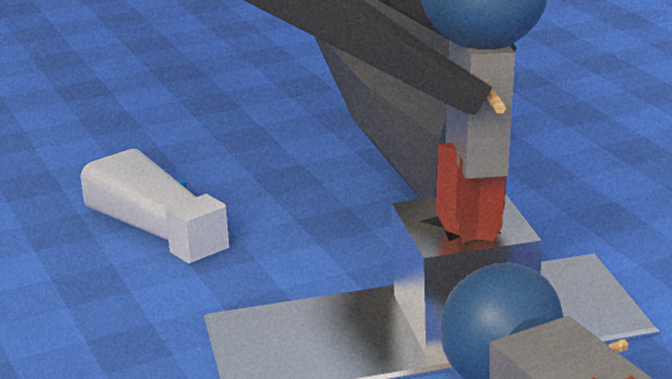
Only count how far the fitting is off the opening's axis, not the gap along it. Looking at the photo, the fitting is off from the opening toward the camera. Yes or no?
Yes
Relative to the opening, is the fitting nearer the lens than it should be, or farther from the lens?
Nearer
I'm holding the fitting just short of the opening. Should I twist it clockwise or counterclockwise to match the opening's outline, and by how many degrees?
Counterclockwise, 4 degrees.
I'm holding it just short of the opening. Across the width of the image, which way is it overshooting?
To the right.
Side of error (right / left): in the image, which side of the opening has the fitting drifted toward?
Right
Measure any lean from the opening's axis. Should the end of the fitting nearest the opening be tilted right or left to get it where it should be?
right
